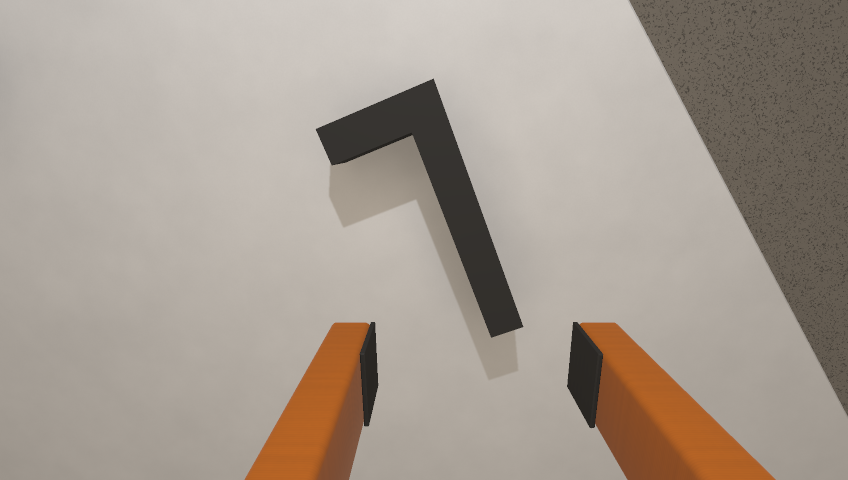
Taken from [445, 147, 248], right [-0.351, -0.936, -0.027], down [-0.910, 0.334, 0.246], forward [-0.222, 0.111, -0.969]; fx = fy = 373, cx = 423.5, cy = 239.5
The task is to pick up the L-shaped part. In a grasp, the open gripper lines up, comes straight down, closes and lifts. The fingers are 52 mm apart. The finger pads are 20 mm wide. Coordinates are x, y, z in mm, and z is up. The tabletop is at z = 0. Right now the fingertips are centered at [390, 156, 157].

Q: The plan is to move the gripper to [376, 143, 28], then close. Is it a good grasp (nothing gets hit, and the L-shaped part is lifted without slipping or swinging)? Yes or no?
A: Yes

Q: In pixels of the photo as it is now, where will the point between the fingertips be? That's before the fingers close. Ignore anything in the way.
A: [478, 253]
